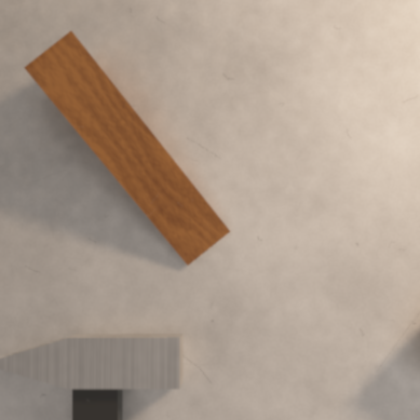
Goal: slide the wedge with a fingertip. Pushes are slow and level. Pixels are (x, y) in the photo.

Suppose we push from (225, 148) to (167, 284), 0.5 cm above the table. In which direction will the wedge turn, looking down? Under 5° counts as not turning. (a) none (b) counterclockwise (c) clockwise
c
